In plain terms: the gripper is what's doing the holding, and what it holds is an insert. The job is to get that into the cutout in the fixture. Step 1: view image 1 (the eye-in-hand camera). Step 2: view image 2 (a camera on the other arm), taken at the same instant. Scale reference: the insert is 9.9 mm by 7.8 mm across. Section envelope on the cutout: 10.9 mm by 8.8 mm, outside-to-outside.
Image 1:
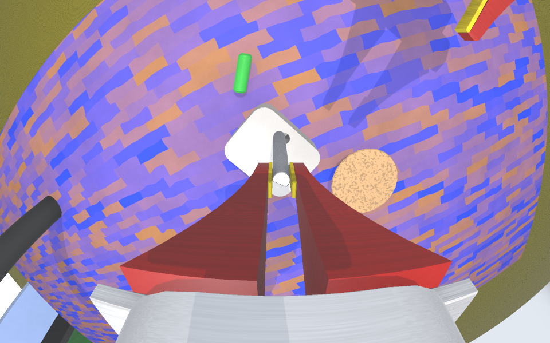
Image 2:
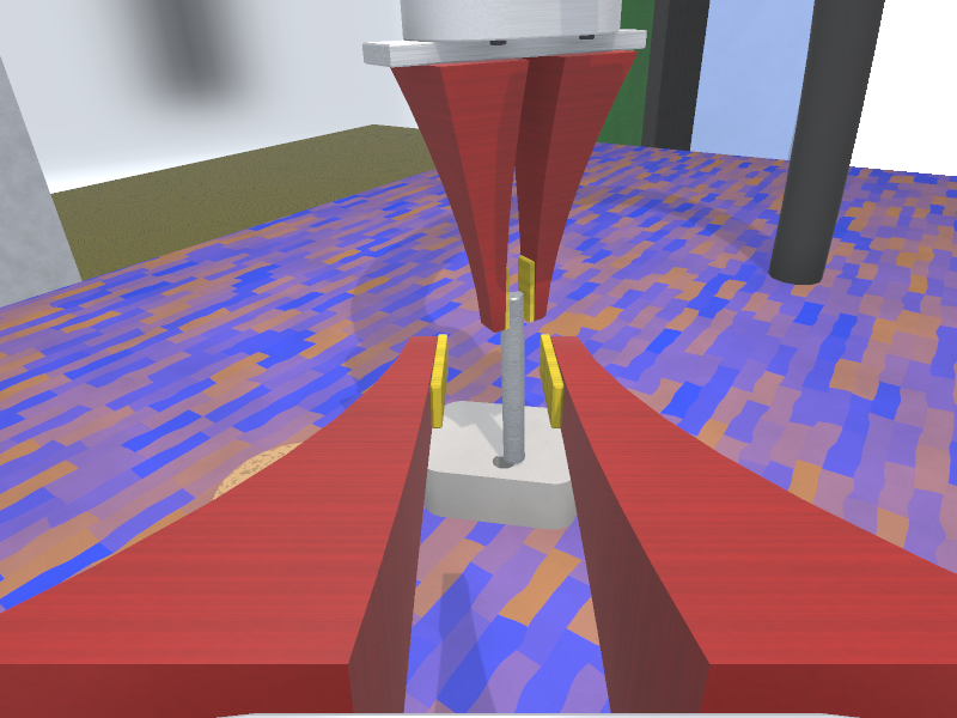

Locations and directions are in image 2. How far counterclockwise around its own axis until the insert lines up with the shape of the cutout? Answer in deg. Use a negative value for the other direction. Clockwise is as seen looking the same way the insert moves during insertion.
-16
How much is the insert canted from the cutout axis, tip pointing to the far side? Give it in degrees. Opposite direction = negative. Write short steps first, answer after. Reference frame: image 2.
If it were straight, the insert would be seen about 52° from end-on
It's seen about 53° from end-on
Its rear end leans 53 - 52 = 1° to the far side, so its tip points to the near side
Final answer: -1
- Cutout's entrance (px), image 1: (283, 138)
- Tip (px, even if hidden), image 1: (279, 136)
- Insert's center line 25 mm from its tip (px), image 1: (279, 145)
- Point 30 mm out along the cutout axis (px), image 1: (285, 149)
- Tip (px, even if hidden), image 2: (514, 457)
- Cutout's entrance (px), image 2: (504, 461)
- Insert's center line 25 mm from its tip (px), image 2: (513, 413)
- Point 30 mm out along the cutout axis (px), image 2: (503, 408)
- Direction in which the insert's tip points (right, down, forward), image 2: [0.04, 0.88, 0.47]
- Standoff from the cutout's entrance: 2.0 mm
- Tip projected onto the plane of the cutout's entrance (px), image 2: (514, 461)
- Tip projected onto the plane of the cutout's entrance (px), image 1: (279, 135)
